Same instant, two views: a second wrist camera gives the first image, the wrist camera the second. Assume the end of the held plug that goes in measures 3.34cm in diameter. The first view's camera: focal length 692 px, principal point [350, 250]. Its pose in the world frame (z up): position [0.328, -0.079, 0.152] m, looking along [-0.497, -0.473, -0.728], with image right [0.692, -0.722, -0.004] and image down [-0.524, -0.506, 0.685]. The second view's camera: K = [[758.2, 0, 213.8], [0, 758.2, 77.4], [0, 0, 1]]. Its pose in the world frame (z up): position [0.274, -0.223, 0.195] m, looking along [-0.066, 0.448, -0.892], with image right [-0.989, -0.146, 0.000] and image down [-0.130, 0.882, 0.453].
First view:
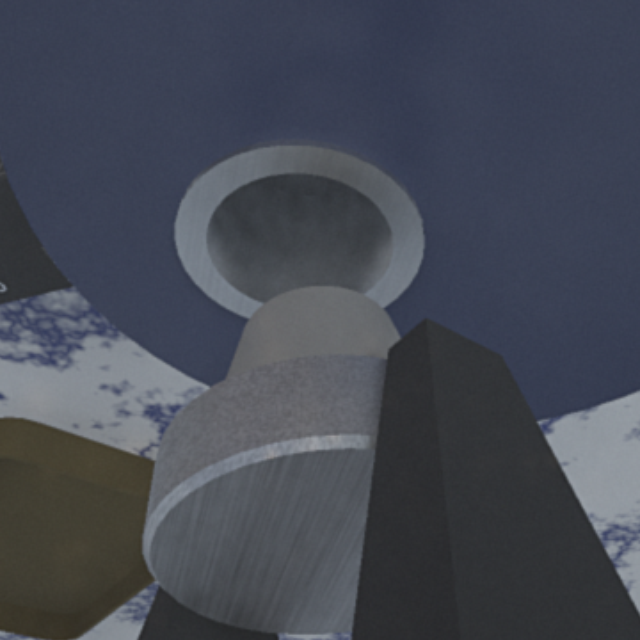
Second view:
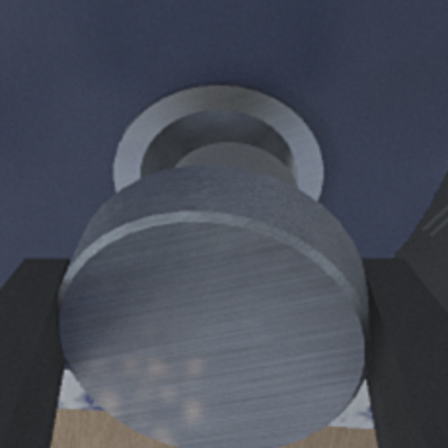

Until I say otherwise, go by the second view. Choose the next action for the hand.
Tilt the held plug's rear end 7° to the right, pivoting on its leading end. Move the held plug 2.8 mm to the left and 6.5 mm further from the camera. Then push it straight in.
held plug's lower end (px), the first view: [319, 343]
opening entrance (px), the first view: [300, 248]
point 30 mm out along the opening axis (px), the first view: [288, 385]
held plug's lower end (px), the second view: [232, 201]
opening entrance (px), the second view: [218, 178]
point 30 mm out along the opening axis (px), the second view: [219, 274]
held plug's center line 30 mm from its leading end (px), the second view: [214, 313]
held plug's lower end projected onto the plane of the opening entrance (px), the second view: [231, 152]
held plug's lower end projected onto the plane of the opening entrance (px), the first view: [322, 271]
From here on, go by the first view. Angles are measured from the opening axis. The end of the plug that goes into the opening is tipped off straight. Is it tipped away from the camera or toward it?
away
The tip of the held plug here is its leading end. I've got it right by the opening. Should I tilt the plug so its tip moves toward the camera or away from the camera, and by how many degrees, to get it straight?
Tip toward the camera, 5°
